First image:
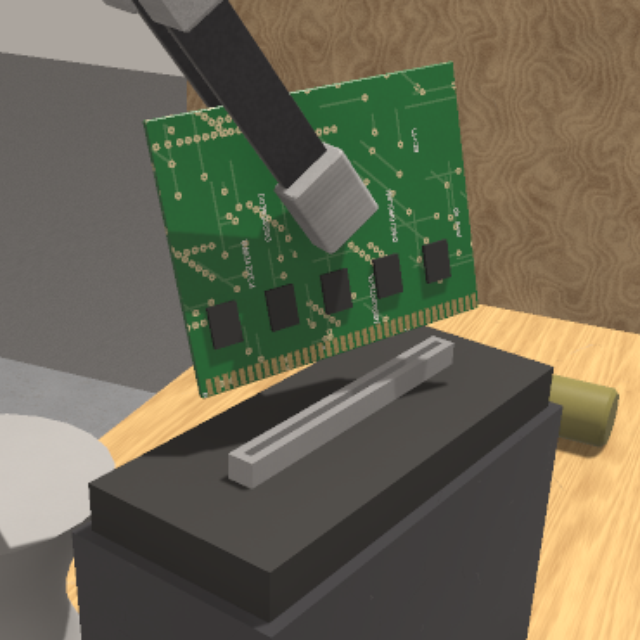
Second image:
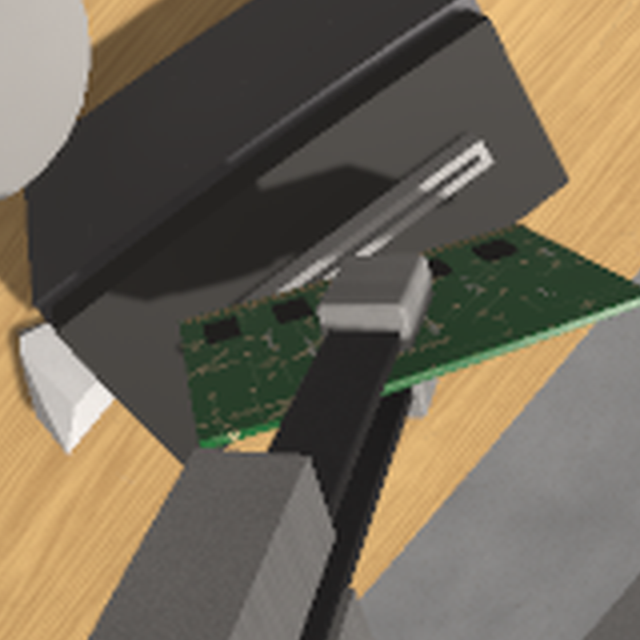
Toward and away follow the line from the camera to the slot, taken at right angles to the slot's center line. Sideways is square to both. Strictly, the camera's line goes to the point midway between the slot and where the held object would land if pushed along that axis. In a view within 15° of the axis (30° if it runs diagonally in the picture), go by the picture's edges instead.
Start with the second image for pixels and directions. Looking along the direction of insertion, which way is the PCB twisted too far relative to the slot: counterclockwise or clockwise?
clockwise
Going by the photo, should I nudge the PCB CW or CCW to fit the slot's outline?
Nudge it 21° CCW.
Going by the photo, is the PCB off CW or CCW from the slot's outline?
It's off 21° CW.
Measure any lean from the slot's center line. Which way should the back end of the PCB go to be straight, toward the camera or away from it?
Away from the camera, by 13°.
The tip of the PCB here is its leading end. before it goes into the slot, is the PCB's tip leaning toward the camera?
no
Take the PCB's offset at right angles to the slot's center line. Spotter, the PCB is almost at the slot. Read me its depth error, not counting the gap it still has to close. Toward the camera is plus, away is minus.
+1.7 mm
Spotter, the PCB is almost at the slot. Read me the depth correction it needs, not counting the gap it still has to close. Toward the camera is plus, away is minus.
-1.7 mm
